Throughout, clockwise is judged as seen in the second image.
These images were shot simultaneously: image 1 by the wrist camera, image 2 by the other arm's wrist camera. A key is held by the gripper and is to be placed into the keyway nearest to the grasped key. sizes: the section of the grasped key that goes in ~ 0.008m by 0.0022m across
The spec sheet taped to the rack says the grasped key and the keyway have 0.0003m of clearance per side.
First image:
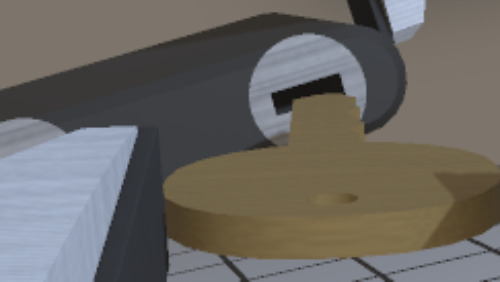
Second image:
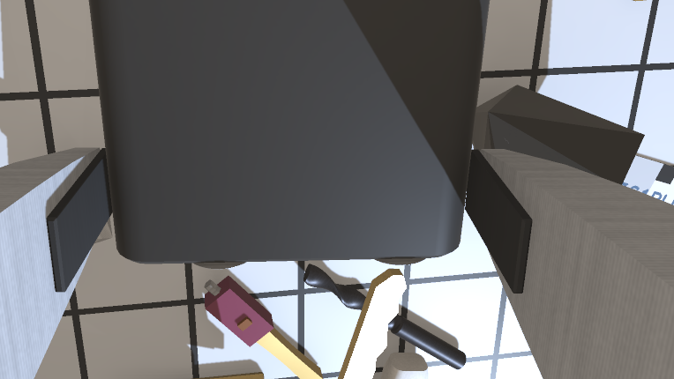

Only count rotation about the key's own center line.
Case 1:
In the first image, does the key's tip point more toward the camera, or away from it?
away
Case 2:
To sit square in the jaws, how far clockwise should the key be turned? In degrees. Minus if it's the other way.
0
